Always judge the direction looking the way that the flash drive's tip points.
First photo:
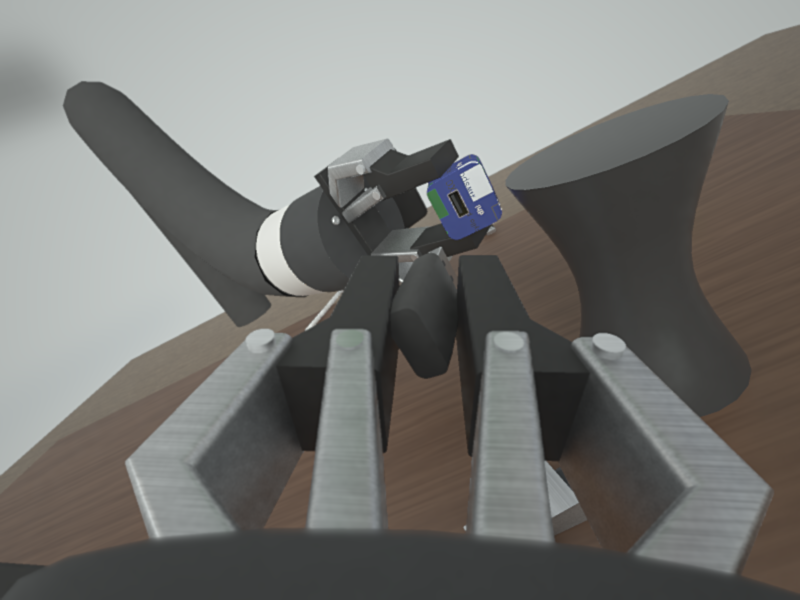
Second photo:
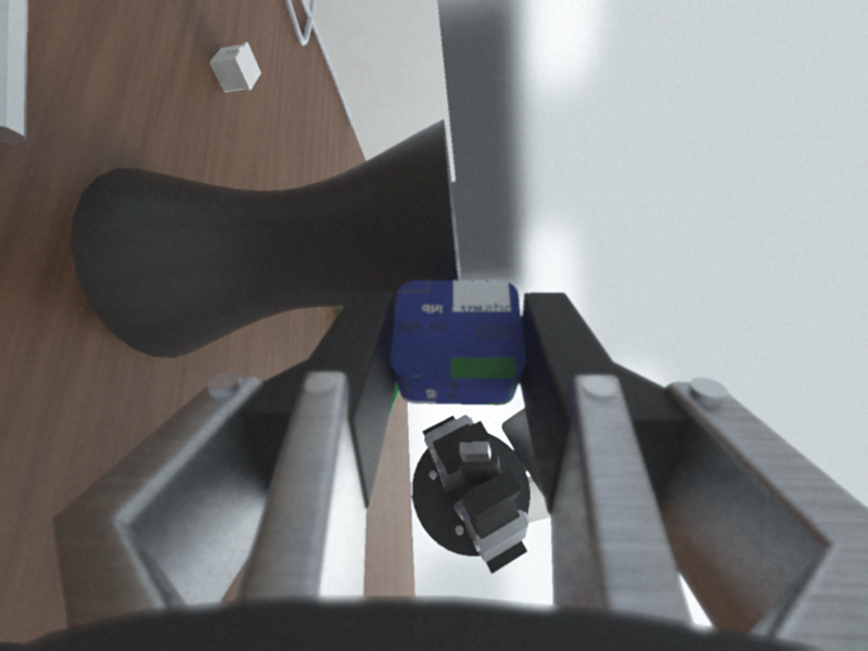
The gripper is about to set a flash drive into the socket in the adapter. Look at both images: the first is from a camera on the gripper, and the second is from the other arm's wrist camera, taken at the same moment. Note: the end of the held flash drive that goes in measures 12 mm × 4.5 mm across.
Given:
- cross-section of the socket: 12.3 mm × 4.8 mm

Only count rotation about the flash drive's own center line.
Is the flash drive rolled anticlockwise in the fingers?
Yes
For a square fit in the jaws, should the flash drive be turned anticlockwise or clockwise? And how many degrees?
Clockwise, 28 degrees
